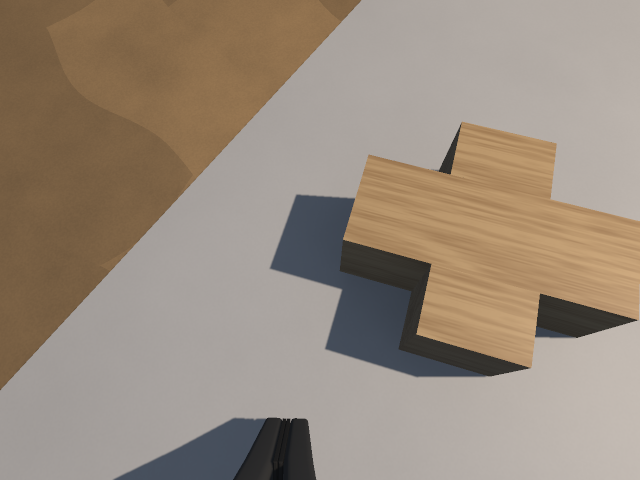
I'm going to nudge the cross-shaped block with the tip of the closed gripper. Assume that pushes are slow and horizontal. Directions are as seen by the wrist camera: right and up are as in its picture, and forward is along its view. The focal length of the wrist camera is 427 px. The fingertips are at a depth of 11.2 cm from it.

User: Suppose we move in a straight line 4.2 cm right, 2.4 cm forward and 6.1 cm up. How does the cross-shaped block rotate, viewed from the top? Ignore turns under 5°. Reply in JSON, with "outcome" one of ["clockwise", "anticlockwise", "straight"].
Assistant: {"outcome": "clockwise"}
